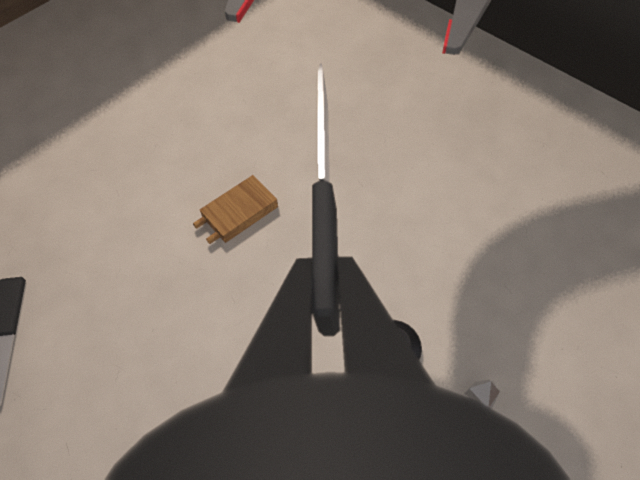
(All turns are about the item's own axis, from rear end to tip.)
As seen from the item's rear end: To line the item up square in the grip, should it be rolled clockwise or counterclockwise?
Clockwise
